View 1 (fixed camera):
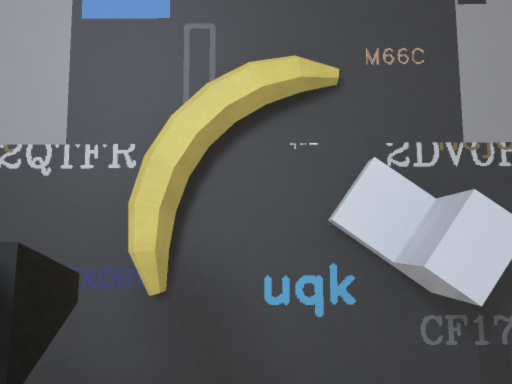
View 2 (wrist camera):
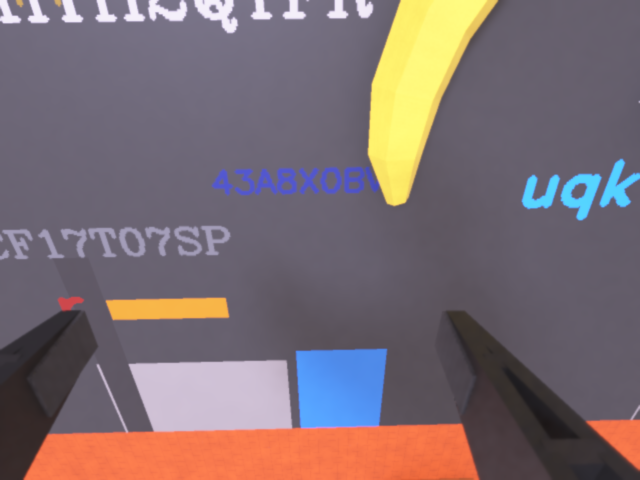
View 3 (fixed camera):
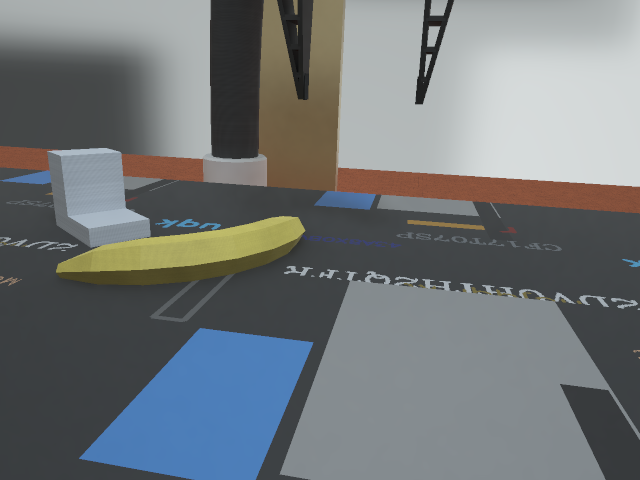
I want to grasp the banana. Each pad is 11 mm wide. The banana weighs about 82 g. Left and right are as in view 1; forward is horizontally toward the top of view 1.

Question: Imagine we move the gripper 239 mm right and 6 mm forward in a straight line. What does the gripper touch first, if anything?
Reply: Nothing
